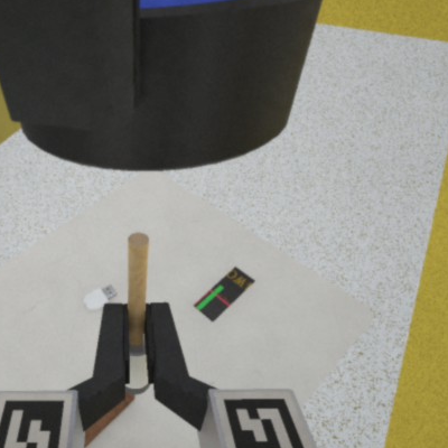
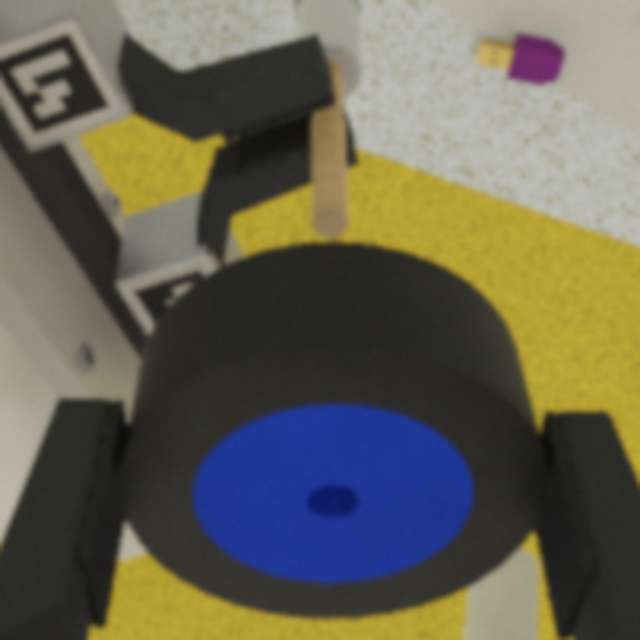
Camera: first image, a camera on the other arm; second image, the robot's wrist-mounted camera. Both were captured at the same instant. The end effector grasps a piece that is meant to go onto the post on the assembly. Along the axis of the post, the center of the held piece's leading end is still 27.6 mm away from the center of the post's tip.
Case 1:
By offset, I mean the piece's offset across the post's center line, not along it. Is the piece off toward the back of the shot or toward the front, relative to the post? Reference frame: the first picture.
Toward the front
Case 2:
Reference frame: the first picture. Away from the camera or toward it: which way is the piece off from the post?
toward
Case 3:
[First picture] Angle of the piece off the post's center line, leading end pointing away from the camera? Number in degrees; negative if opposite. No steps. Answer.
-1
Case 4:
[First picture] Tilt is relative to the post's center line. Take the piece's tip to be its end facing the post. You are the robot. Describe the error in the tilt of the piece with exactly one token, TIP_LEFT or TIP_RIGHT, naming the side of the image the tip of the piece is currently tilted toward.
TIP_RIGHT
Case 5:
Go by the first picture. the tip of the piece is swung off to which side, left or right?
right
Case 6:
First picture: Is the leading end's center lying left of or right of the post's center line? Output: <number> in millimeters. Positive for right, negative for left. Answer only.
1.3
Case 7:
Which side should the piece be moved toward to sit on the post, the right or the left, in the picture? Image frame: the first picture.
left
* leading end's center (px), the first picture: (149, 113)
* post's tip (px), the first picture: (138, 239)
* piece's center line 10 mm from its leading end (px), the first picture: (150, 41)
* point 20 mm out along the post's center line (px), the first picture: (140, 154)
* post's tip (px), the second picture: (330, 223)
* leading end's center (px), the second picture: (329, 388)
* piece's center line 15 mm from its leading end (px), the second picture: (332, 500)
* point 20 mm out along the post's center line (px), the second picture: (331, 330)
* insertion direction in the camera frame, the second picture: [0.02, -0.66, 0.76]
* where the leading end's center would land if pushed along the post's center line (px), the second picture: (327, 231)
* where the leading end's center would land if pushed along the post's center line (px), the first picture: (144, 241)
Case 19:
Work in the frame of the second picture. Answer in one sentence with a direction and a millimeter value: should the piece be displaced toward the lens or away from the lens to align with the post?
It should be displaced 1.4 mm toward the lens.
